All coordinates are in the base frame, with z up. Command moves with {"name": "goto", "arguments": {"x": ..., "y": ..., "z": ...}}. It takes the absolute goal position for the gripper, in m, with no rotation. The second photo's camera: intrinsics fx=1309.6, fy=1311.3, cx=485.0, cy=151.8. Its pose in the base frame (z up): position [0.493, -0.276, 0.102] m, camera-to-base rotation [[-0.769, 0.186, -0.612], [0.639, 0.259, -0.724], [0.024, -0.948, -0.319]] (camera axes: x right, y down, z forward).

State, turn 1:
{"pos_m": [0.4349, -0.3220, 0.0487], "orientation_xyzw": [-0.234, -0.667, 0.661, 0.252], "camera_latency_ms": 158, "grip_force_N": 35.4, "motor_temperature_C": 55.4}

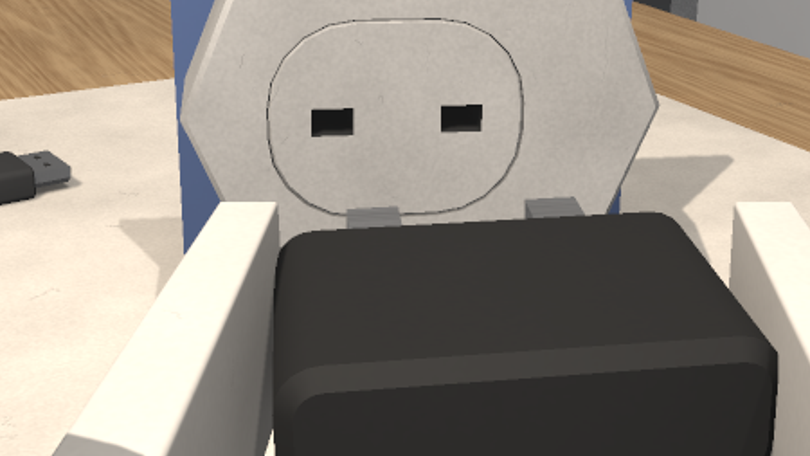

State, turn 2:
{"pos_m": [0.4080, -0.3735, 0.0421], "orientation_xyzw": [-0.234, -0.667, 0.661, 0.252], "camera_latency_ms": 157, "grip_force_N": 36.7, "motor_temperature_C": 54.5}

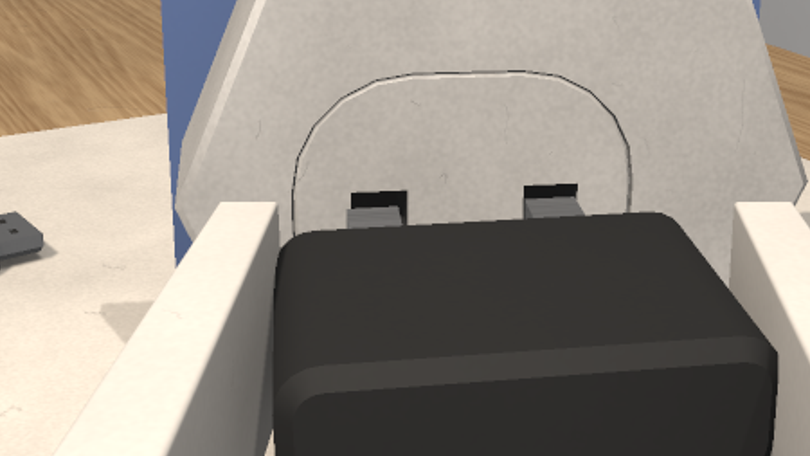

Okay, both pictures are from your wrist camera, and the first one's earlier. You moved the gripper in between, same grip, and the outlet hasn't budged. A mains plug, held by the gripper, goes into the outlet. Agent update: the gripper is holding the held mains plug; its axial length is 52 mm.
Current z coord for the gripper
0.0421 m

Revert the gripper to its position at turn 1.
{"name": "goto", "arguments": {"x": 0.4349, "y": -0.3220, "z": 0.0487}}

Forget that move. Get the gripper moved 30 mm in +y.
{"name": "goto", "arguments": {"x": 0.4080, "y": -0.3435, "z": 0.0421}}
